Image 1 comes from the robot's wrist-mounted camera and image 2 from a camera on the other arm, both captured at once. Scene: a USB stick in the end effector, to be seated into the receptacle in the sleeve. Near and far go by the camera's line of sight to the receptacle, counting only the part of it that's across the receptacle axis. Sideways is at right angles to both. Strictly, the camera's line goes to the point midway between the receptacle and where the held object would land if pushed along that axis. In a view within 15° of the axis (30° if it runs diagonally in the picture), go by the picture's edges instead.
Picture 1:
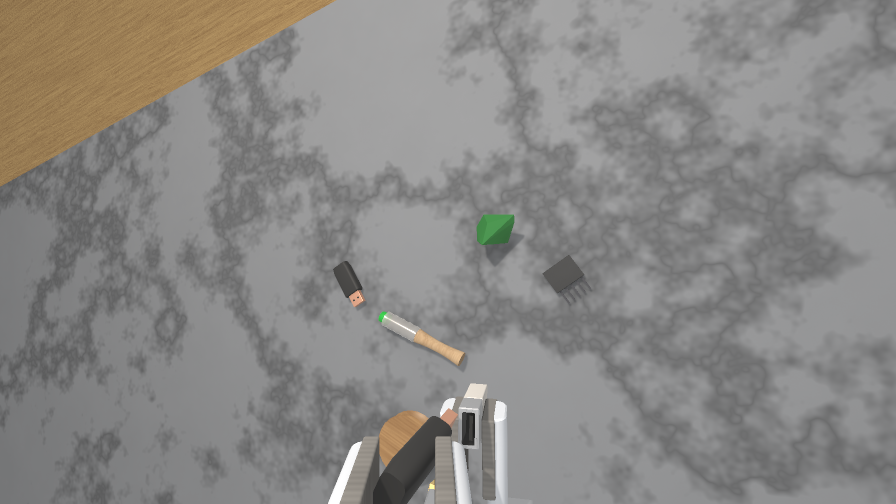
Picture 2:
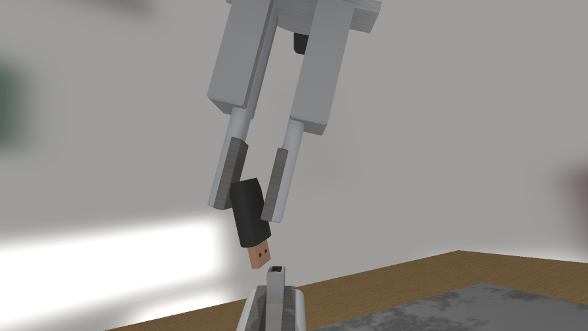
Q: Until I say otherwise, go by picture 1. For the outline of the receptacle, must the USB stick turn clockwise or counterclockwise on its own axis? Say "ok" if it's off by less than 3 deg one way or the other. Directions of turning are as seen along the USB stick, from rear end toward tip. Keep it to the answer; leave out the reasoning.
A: Counterclockwise
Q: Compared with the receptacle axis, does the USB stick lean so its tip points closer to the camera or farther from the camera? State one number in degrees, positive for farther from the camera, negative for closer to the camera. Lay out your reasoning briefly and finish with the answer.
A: If it were straight, the USB stick would be seen about 23° from end-on
It's seen about 38° from end-on
Its rear end leans 38 - 23 = 15° farther from the camera, so its tip points closer to the camera
So: -15
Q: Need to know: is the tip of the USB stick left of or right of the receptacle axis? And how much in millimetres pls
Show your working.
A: Tip at (447, 422), receptacle at (468, 428)
Gap along the axis ≈ 1.8 mm
Pushed straight in, it lands at (448, 421)
Its miss has a component of 21.4 px left
Scale that way ≈ 2.6 px/mm
Offset = 21.4 / 2.6 = 8.2 mm
So: Left, 8.2 mm
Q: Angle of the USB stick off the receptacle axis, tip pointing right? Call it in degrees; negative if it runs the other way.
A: 9
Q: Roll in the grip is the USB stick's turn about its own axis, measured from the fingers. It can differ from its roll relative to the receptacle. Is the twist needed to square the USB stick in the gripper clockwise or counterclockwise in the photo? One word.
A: counterclockwise
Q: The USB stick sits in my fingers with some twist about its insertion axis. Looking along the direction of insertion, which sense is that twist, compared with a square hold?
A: Clockwise
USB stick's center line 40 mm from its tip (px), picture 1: (393, 488)
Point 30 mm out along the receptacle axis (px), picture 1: (455, 464)
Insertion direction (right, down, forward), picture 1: [0.19, 0.05, 0.98]
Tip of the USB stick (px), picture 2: (261, 263)
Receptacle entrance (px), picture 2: (276, 268)
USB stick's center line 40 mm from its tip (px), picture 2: (245, 188)
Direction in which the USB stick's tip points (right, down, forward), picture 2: [0.21, 0.98, 0.00]
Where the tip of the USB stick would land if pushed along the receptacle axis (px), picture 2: (261, 267)
